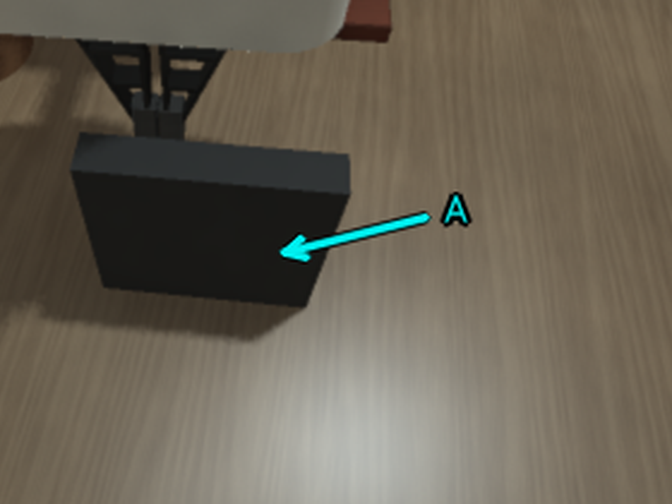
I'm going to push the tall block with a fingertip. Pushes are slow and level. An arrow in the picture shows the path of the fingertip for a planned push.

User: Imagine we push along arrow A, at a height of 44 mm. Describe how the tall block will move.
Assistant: It slides, and turns clockwise by about 10° (seen from above).
